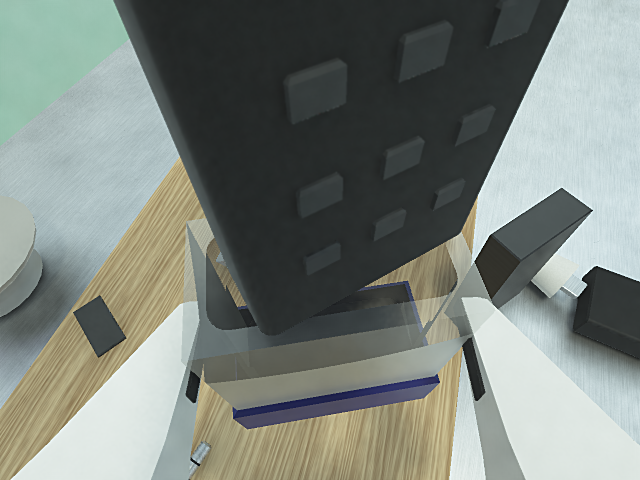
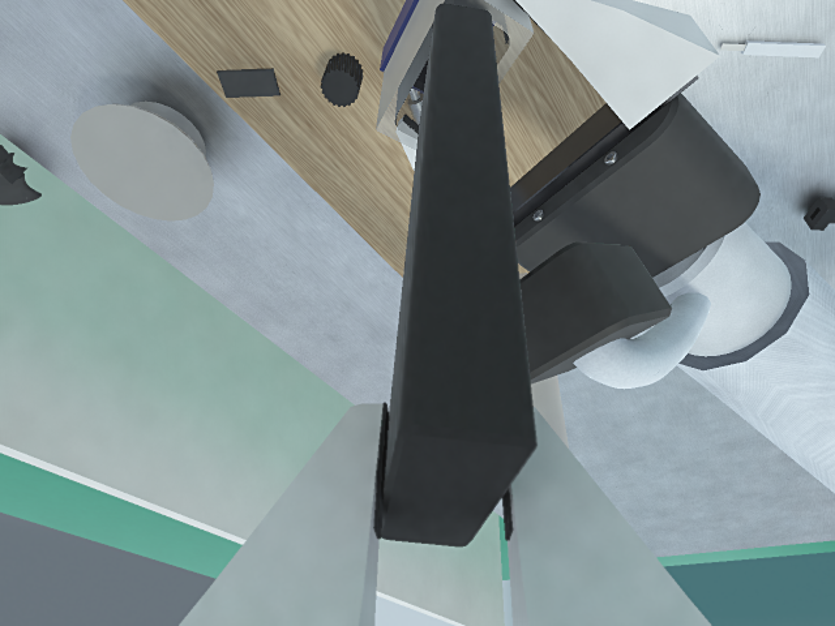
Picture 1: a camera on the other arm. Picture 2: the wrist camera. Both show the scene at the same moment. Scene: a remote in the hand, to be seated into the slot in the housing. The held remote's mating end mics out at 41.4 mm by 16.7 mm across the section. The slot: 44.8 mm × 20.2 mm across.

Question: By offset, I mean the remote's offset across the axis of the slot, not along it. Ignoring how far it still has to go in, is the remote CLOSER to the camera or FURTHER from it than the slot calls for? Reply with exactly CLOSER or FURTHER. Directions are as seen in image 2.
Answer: CLOSER
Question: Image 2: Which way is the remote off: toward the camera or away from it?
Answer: Toward the camera, 4 mm.
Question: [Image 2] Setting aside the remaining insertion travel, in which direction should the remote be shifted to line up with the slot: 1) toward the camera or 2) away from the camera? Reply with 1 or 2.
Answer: 2
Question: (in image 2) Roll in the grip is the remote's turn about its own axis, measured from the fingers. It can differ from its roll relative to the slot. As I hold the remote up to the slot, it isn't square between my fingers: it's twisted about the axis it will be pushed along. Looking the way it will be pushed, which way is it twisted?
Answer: Clockwise
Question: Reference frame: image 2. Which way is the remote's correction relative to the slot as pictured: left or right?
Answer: Left
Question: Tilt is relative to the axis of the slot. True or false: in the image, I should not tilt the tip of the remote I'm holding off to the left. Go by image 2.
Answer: False
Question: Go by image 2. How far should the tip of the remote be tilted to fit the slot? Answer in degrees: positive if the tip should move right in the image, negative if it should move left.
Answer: -2°
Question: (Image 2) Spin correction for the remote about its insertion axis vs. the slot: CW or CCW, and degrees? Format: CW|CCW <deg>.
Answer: CW 21
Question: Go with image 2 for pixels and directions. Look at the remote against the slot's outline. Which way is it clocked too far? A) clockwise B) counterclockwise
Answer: B
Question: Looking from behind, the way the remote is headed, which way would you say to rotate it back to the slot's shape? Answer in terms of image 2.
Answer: Clockwise.
